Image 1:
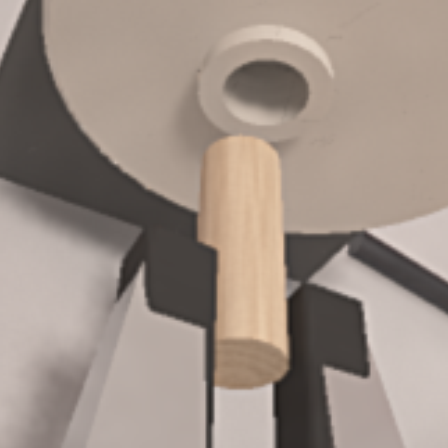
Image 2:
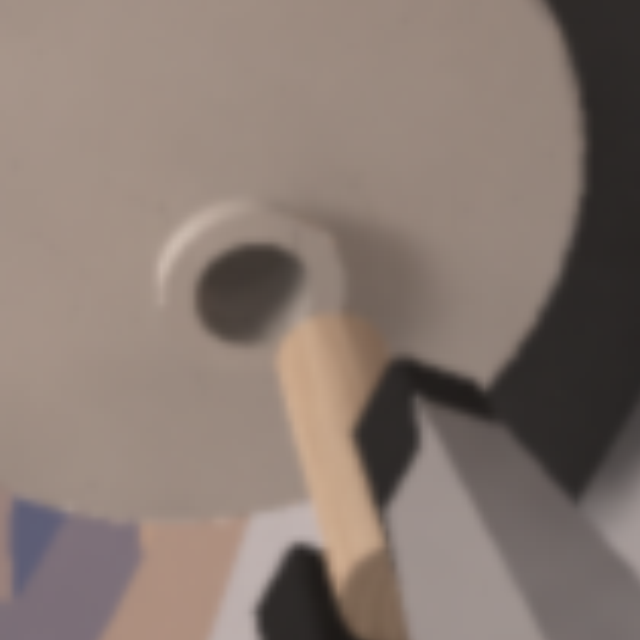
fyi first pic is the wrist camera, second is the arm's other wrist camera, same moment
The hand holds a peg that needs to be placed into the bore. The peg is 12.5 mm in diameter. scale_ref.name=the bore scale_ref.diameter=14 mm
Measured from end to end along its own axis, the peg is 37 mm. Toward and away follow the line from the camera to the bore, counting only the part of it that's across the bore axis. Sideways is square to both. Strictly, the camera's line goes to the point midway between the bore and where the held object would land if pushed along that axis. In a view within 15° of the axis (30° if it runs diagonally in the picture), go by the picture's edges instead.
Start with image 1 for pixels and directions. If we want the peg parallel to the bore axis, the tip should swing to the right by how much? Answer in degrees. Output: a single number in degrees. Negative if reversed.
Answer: 1
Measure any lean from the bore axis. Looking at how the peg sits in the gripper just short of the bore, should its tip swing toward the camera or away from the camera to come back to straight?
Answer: Its tip should swing 3° toward the camera.
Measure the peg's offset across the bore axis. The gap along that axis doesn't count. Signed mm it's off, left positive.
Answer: 4.0 mm
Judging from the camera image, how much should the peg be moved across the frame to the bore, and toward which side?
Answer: 4.0 mm toward the right
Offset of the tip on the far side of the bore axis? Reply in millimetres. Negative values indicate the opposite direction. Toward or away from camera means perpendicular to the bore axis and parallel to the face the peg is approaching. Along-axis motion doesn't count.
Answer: 6.9
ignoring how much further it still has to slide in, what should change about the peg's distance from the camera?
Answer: make it closer
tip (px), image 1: (240, 165)
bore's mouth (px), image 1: (266, 93)
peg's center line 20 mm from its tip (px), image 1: (239, 262)
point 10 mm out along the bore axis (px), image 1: (266, 136)
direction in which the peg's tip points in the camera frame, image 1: [0.00, -0.76, 0.65]
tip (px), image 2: (332, 360)
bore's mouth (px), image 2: (253, 295)
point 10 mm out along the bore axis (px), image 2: (269, 343)
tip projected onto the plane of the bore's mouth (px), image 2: (314, 314)
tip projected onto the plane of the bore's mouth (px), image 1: (241, 124)
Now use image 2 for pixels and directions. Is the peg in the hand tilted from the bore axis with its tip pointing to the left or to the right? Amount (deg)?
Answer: 3° right
